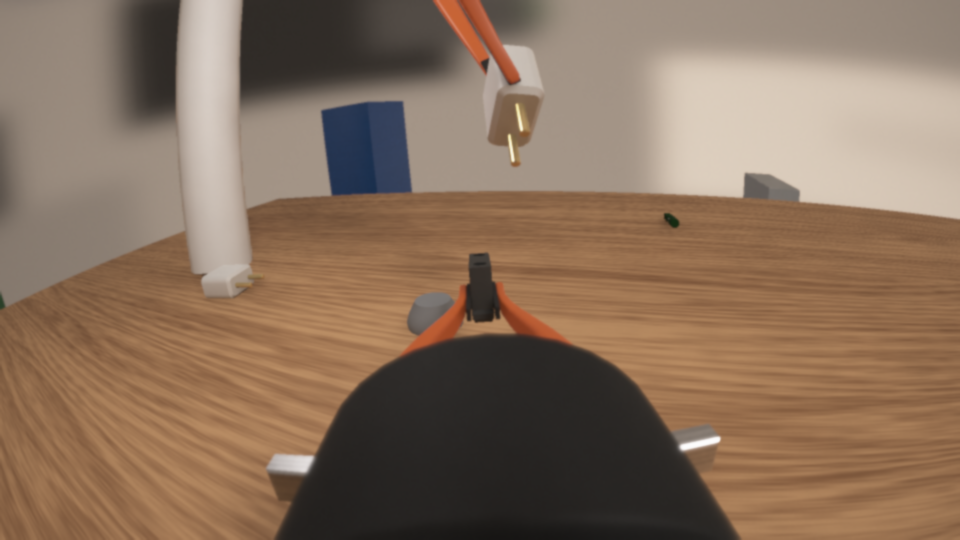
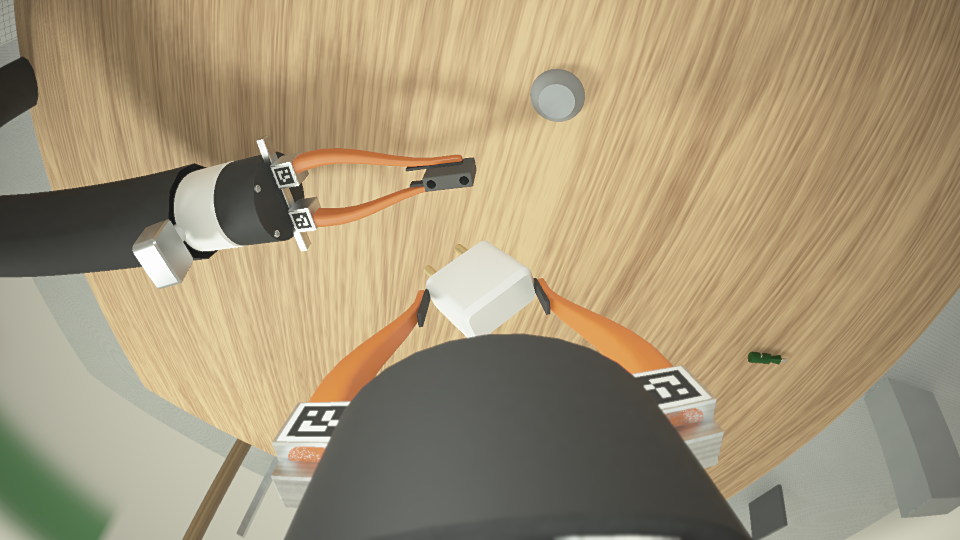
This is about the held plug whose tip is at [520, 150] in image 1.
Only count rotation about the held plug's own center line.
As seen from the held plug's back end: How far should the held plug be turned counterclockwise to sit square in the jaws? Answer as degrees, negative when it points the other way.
-14.5
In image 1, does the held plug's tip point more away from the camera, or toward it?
toward
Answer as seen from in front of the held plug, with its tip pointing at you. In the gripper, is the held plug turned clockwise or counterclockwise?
clockwise
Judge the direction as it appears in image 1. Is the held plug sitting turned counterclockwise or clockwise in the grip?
clockwise
